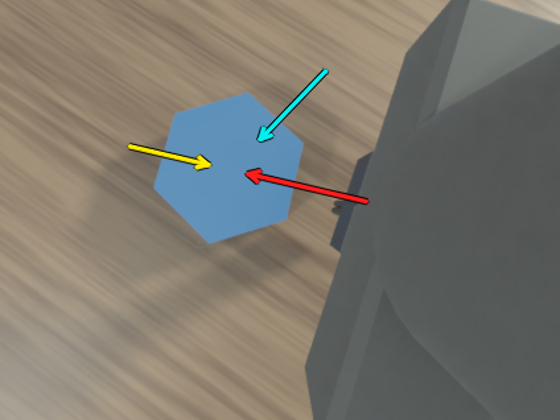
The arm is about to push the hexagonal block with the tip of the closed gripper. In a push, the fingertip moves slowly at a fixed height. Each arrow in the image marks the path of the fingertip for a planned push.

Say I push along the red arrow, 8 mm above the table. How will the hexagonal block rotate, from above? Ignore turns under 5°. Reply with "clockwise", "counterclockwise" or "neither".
neither
